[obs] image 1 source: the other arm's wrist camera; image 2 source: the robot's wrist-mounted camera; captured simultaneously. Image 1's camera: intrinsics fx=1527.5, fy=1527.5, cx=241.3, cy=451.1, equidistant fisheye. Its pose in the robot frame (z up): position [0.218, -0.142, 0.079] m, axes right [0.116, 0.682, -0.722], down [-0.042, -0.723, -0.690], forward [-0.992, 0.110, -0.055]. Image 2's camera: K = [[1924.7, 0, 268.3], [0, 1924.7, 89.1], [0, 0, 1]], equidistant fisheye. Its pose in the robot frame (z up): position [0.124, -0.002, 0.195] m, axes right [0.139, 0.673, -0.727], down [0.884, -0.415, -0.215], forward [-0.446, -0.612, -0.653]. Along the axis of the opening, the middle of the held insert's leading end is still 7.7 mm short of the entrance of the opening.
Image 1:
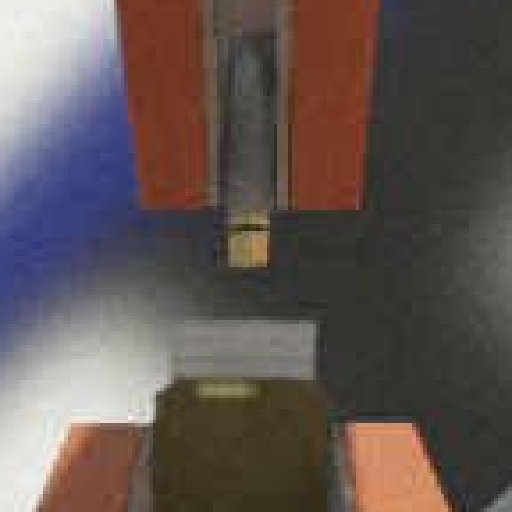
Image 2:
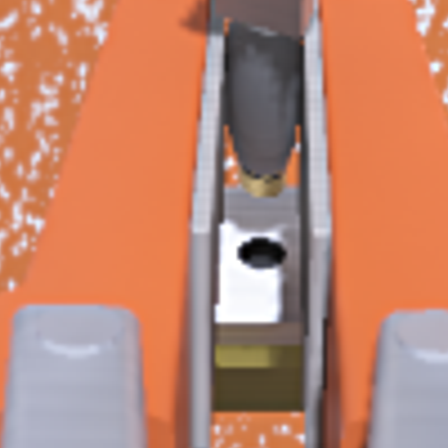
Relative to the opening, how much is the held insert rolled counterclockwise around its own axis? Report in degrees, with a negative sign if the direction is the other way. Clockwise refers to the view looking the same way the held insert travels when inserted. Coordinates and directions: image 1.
-18
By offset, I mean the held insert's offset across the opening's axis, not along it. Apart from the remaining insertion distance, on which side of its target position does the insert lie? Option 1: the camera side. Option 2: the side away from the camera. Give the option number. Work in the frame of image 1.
2
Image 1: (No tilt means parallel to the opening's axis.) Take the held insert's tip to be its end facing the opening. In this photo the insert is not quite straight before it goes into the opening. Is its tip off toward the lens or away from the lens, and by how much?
Toward the lens, 6°
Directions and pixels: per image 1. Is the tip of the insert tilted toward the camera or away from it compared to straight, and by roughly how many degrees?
Toward the camera, 6°
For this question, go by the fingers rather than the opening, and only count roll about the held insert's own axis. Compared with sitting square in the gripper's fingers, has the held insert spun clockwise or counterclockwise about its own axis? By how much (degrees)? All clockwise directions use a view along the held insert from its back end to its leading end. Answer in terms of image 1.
18° clockwise
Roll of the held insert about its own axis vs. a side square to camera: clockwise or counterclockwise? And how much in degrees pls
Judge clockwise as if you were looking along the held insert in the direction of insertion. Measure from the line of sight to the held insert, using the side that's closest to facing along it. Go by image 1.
Can't tell exactly from this view: somewhere between 52° clockwise and 10° clockwise. A closer look or another angle would help.
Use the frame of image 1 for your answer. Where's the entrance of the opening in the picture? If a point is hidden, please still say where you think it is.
[245, 328]
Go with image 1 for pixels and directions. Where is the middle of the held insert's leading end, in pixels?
[247, 262]
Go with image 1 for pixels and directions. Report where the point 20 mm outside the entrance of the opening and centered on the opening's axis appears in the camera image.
[248, 144]
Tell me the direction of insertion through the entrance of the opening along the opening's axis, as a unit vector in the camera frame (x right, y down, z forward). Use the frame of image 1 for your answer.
[-0.02, 1.00, -0.04]
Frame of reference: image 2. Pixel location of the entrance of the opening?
[261, 253]
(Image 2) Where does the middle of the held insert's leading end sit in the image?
[261, 182]
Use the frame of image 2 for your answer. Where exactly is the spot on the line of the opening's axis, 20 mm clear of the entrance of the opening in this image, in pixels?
[261, 161]
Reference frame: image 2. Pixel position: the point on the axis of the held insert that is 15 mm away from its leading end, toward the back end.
[263, 90]
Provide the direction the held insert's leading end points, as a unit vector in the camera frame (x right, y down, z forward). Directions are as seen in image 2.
[-0.01, 0.54, 0.84]
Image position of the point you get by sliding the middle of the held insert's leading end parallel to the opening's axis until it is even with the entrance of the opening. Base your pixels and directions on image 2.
[261, 216]
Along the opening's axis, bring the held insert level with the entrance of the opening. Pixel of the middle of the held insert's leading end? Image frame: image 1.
[246, 332]
